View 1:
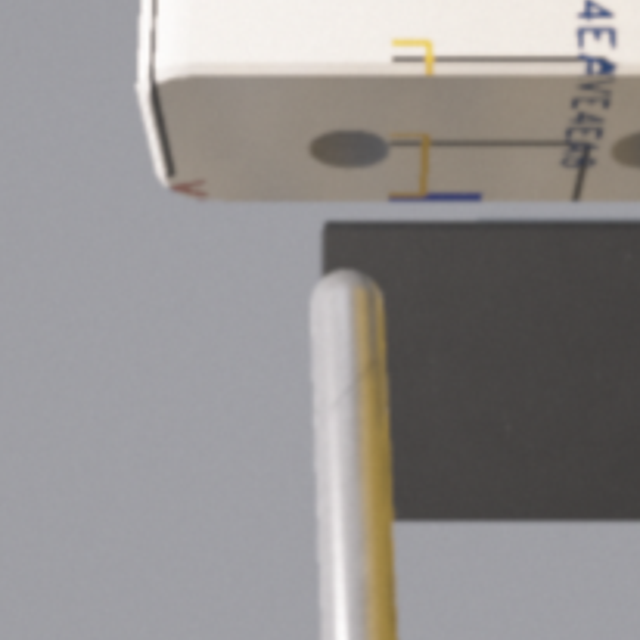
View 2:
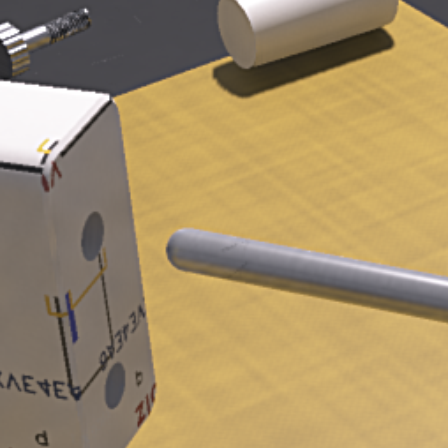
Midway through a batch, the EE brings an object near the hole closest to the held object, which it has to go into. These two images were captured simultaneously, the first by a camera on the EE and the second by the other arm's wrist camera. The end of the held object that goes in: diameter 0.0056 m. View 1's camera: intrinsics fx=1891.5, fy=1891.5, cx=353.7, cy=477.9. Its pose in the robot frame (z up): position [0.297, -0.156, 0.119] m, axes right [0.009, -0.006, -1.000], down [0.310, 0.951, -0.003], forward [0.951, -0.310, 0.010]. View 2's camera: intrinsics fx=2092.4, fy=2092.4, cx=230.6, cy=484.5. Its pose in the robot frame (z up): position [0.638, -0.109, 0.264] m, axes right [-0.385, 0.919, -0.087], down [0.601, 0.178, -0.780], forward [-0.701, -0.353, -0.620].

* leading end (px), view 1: (345, 274)
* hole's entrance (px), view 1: (349, 149)
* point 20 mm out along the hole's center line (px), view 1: (347, 383)
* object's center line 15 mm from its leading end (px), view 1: (352, 455)
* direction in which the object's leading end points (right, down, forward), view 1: [-0.04, -0.95, 0.31]
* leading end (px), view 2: (168, 246)
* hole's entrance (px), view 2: (92, 236)
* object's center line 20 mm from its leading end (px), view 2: (313, 274)
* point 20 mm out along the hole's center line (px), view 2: (233, 257)
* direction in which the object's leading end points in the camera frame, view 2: [-0.92, -0.21, 0.33]
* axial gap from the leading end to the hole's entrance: 10.9 mm
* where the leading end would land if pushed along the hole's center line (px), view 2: (92, 234)
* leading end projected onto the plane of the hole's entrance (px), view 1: (346, 149)
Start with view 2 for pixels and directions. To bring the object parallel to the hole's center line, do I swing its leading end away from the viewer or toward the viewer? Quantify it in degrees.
1 deg away
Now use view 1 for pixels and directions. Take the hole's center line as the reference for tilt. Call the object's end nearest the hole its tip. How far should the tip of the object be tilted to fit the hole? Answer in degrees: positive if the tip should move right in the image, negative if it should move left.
+3°
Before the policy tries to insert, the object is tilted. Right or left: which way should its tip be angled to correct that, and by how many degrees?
Right, 3 degrees
